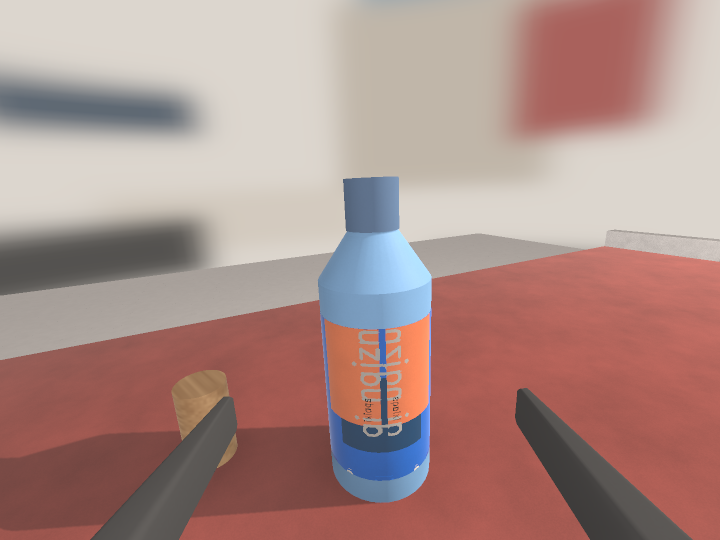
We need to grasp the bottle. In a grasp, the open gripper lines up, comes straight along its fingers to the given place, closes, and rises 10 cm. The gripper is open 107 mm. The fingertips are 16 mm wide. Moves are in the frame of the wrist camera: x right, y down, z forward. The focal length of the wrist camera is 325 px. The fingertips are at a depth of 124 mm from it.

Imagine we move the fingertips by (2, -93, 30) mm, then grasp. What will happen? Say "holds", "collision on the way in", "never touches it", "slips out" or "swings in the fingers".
slips out
